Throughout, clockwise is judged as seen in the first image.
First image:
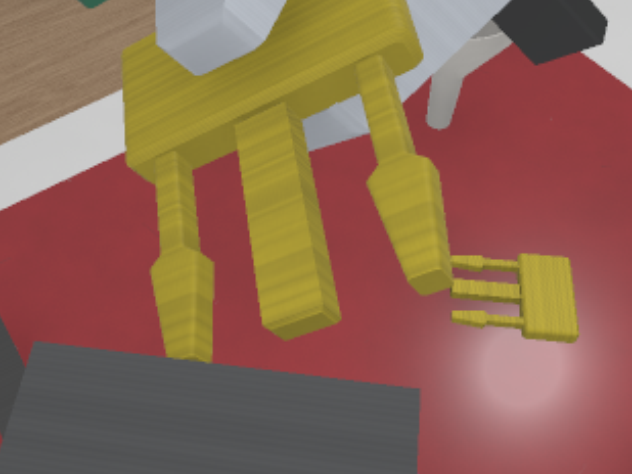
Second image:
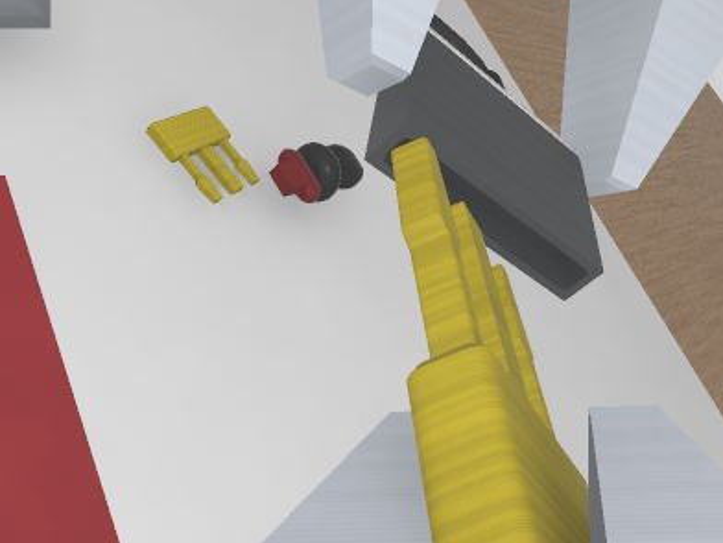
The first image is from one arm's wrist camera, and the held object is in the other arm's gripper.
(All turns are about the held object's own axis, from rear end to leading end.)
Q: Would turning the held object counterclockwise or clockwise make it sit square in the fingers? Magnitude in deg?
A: 15.3° counterclockwise

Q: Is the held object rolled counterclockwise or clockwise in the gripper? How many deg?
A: 15.3° clockwise
